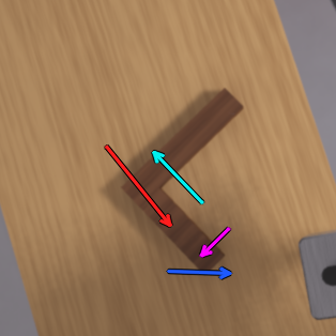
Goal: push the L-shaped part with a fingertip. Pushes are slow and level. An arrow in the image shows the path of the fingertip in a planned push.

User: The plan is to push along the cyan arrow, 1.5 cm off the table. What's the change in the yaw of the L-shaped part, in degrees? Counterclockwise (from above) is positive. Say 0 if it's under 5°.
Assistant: 0
